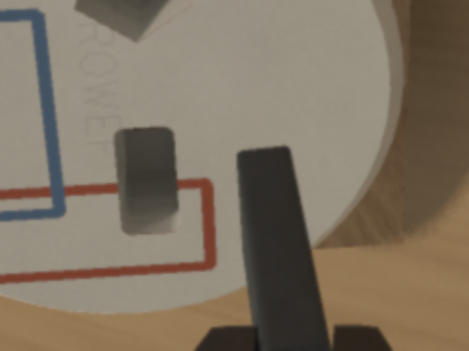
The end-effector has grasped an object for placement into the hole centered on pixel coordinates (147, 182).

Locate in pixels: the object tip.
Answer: (266, 202)

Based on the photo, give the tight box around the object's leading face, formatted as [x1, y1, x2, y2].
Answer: [235, 144, 295, 257]

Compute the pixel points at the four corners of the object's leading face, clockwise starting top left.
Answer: (235, 150), (290, 144), (295, 251), (242, 257)

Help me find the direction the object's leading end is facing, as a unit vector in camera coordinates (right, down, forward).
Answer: [-0.16, -0.42, 0.89]

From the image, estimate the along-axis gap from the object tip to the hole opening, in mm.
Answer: 12 mm

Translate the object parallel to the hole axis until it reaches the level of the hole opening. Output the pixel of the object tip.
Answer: (261, 138)

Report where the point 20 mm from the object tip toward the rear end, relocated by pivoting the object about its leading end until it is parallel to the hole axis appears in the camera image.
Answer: (275, 337)

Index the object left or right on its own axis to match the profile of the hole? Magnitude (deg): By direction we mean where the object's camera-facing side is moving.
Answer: Right, 1°

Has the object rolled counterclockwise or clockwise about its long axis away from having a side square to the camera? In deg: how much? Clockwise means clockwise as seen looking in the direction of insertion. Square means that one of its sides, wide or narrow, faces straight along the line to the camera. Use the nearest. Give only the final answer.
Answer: Clockwise, 5°

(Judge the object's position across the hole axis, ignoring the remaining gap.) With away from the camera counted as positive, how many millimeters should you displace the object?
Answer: 6 mm

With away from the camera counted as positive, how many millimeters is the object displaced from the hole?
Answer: -6 mm

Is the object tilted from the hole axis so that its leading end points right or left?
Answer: Left

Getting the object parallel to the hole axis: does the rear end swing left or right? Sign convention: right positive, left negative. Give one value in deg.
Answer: -3
